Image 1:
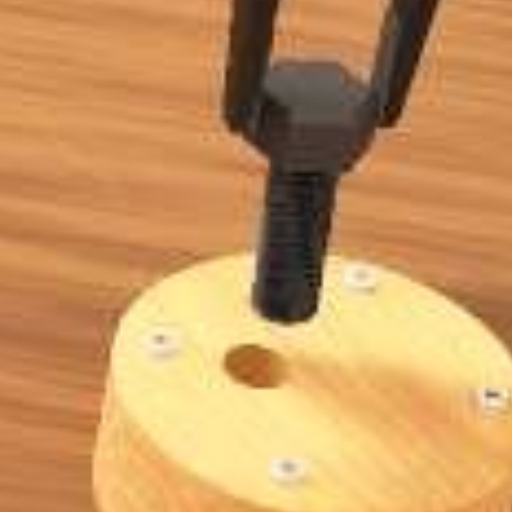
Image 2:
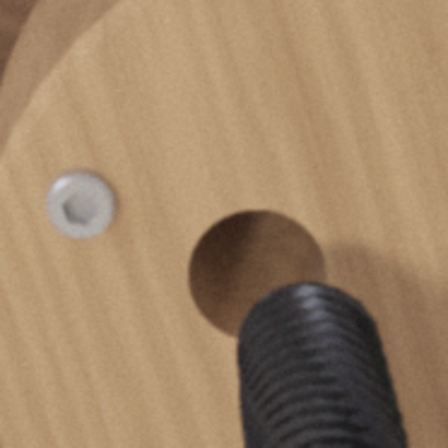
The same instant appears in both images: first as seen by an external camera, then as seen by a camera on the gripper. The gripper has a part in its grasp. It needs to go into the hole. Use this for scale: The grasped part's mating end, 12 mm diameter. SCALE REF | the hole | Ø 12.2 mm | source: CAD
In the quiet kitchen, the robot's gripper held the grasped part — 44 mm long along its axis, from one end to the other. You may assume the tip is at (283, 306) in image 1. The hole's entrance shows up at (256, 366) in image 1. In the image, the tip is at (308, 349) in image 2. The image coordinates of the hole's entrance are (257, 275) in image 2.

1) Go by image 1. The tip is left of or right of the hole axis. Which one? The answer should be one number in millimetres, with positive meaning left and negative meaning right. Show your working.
Tip at (283, 306), hole at (256, 366)
Gap along the axis ≈ 12.2 mm
Pushed straight in, it lands at (271, 363)
Its miss has a component of 14.0 px right
Scale that way ≈ 5.88 px/mm
Offset = 14.0 / 5.88 = 2.4 mm
=> -2.4

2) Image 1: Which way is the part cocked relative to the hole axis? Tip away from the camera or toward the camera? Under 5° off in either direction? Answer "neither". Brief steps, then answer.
If it were straight, the part would be seen about 54° from end-on
It's seen about 55° from end-on
Its tail end leans 55 - 54 = 1° away from the camera, so its tip points toward the camera
=> neither

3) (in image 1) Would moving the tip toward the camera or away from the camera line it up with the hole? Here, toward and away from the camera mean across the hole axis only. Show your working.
Image 1: tip at (283, 306), hole at (256, 366)
Image 2: tip at (308, 349), hole at (257, 275)
Let g be the gap along the axis, d the offset away from image 1's camera, and s the offset to the right in image 1
s ≈ 2.4 mm
In image 1 it looks 10.7 mm out along the axis: 0.8 g + 0.6 d = 10.7
In image 2 it looks 6.0 mm out along the axis: 0.48 g - 0.7 d + 0.53 s = 6.0
Solving: g = 12.2 mm, d = 1.6 mm
=> Toward

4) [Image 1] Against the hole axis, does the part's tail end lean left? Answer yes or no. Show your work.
Tip at (283, 306)
30 mm back along its center line: (305, 158)
If it were straight, that would be at (314, 161)
The difference has a component of 9.2 px left
At about 6.1 px/mm, that's 9.2 / 6.1 = 1.5 mm
Its tail end leans asin(1.5 / 30) = 3° that way, so its tip points right
=> Yes

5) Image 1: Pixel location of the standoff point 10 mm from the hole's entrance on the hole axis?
(266, 319)

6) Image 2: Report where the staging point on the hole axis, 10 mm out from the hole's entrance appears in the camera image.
(269, 338)

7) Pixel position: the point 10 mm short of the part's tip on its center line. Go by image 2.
(320, 419)

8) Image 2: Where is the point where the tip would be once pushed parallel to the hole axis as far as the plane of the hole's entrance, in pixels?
(290, 271)

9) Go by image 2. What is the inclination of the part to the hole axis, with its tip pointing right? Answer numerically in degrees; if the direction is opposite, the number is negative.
+2

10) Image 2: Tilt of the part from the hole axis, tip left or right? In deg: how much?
Right, 2°
